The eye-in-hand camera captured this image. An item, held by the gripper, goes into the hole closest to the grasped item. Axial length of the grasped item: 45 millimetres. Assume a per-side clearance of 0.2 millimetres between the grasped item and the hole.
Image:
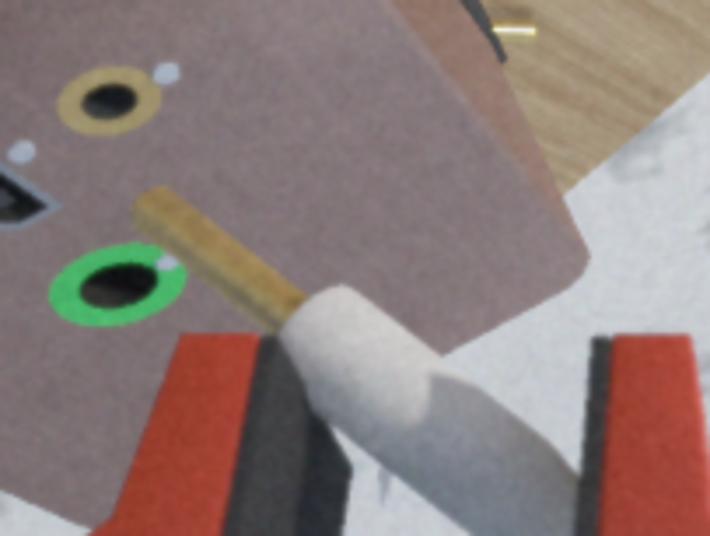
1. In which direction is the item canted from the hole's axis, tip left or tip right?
left

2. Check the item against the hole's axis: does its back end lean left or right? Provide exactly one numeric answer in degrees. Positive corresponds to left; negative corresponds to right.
-27

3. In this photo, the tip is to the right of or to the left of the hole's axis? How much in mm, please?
0 mm
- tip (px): [146, 203]
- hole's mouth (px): [109, 101]
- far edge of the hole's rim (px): [116, 119]
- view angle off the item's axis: 55°
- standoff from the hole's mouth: 11 mm
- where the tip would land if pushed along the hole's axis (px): [110, 101]
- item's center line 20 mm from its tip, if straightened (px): [221, 415]
